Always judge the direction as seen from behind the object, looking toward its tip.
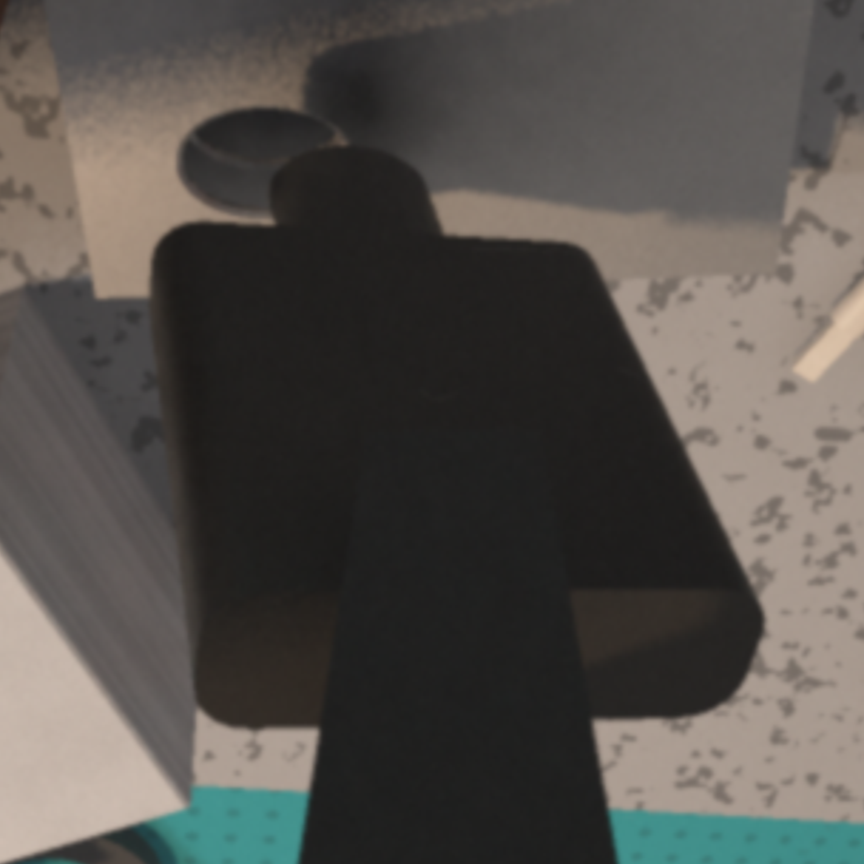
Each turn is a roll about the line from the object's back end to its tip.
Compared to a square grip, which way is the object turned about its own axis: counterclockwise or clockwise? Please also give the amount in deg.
9° clockwise
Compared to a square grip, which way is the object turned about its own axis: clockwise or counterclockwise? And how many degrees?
9° clockwise
